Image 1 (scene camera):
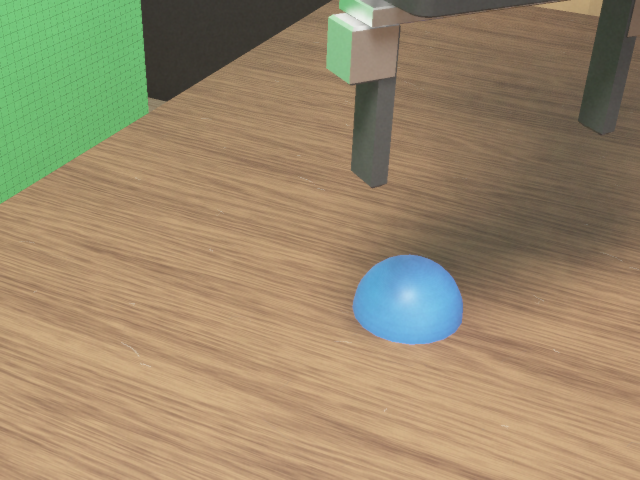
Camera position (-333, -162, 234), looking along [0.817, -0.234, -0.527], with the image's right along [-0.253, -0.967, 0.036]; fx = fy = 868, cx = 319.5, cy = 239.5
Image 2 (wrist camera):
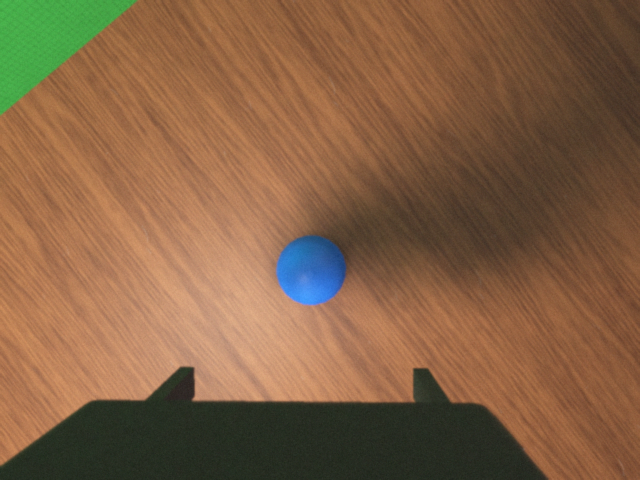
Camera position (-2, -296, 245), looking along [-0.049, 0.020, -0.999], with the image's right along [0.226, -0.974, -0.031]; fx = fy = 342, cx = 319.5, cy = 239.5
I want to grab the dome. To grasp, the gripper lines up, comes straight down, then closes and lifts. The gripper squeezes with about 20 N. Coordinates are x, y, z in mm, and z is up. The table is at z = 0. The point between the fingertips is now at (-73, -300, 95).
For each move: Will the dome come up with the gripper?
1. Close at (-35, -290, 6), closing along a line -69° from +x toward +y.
Yes
